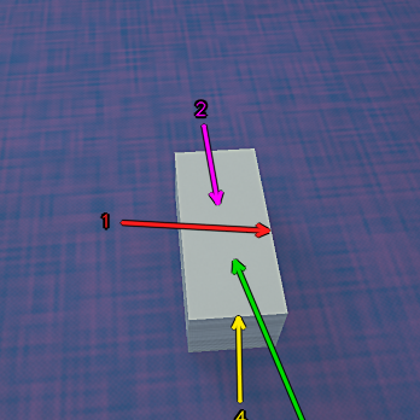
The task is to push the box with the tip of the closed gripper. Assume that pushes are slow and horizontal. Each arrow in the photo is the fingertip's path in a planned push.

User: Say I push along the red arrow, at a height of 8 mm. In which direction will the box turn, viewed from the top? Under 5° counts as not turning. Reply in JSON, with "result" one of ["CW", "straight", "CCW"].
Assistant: {"result": "CW"}
